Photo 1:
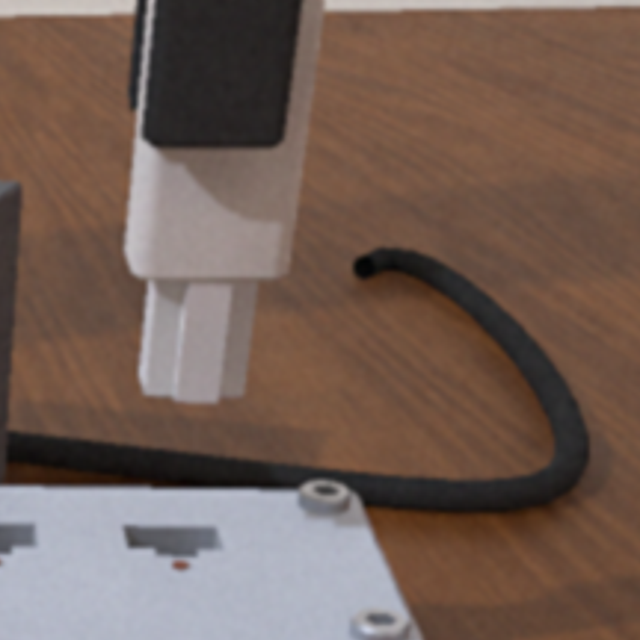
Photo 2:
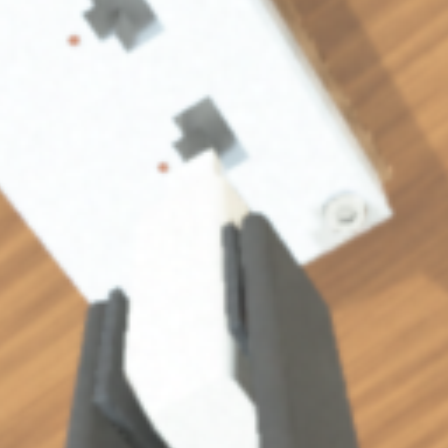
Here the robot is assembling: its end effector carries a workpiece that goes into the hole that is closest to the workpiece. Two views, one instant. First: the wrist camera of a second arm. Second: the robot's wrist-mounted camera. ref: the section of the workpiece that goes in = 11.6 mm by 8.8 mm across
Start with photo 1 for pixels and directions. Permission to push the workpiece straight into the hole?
Yes. It's lined up and straight, so guide it straight in.
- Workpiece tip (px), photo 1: (190, 386)
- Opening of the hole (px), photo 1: (172, 537)
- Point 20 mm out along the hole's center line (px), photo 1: (190, 386)
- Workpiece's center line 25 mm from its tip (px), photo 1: (214, 180)
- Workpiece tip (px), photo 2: (213, 196)
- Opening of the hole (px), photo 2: (211, 138)
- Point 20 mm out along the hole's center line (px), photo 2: (213, 196)
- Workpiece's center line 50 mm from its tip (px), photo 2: (223, 432)
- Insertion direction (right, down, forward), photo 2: [-0.01, -0.45, 0.89]
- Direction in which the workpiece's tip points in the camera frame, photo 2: [-0.01, -0.45, 0.89]
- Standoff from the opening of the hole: 20.0 mm
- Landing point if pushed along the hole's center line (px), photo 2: (211, 138)
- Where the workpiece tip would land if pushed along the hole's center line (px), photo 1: (172, 537)
